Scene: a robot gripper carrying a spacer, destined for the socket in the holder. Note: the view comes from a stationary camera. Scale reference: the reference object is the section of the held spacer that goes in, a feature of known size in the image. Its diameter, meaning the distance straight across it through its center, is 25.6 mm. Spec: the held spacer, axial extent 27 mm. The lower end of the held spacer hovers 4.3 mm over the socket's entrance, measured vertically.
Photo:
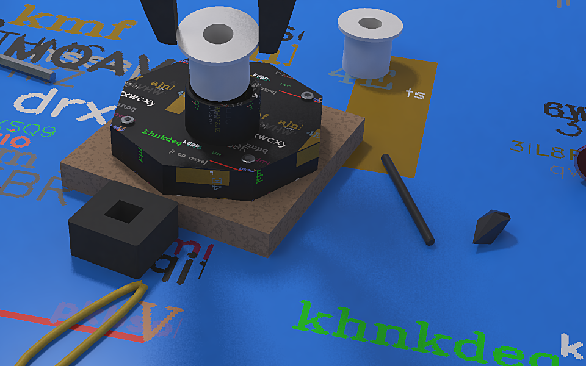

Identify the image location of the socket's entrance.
(223, 86)
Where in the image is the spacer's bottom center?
(219, 80)
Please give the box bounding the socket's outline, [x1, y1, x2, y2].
[193, 71, 253, 101]
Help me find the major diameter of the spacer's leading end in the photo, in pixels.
59 px
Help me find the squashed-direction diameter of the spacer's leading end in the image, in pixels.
41 px
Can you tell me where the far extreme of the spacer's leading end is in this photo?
(220, 59)
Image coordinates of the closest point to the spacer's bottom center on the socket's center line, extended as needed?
(223, 77)
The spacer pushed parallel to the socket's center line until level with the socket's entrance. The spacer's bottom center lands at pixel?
(219, 89)
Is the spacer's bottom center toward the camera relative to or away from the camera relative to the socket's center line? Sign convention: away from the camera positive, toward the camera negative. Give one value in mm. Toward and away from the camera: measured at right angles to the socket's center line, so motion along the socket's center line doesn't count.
-2.5
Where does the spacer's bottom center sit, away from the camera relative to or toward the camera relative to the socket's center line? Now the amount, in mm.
toward, 2.5 mm
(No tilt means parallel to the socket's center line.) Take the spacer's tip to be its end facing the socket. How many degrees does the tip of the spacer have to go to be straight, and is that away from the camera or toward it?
13.7°, toward the camera
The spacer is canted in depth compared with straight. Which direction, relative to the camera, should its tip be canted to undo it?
Toward the camera
